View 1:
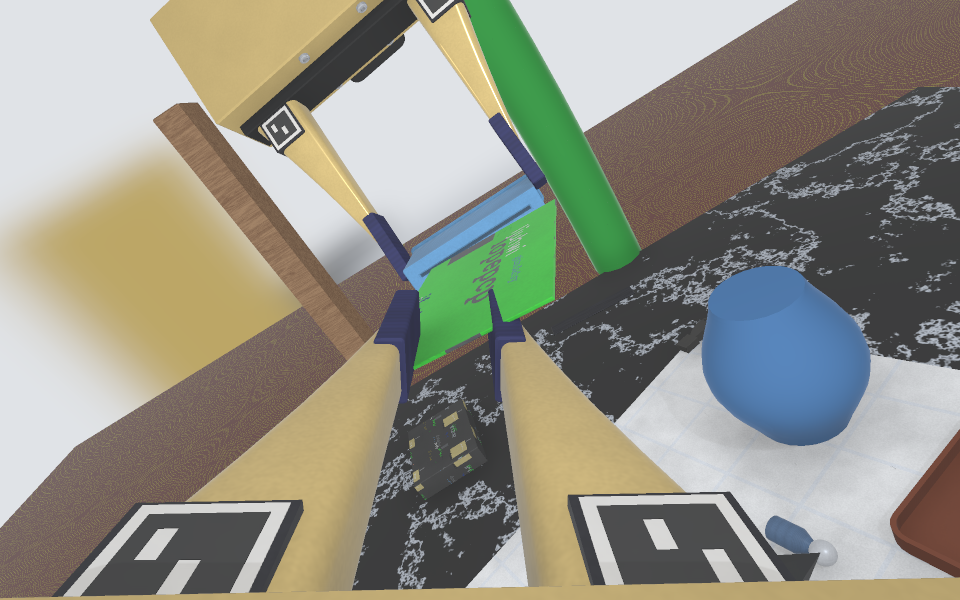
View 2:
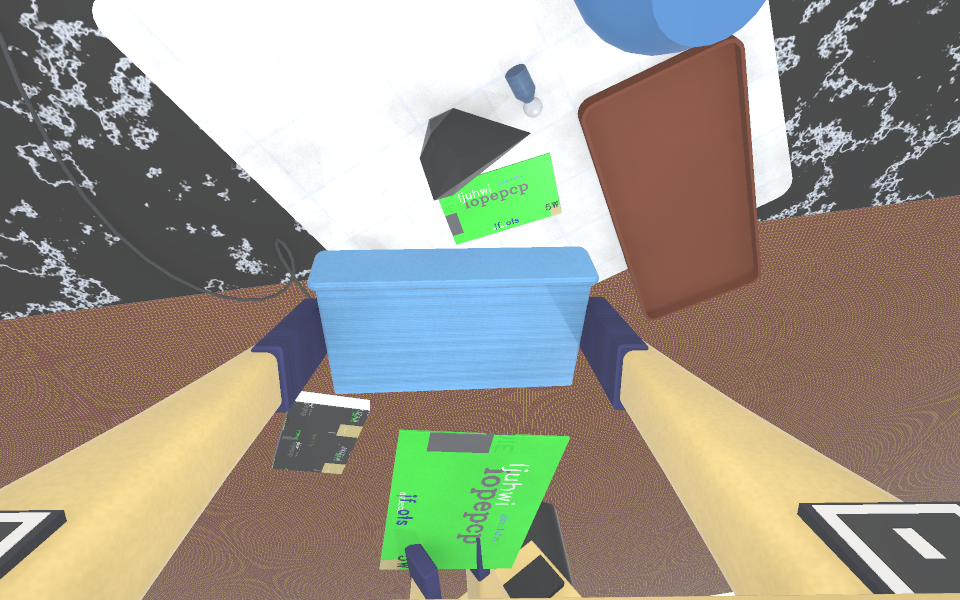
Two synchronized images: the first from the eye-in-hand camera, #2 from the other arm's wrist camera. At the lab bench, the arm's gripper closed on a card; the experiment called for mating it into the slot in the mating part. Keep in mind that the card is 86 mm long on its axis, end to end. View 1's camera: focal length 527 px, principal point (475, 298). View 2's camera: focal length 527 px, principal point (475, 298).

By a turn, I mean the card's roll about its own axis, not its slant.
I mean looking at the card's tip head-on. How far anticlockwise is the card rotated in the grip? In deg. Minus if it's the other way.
-32
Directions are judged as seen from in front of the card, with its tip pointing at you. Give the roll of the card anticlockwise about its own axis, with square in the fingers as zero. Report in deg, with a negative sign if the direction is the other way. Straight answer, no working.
-32
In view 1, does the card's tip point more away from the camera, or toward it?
away
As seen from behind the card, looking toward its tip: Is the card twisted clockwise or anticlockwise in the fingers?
anticlockwise
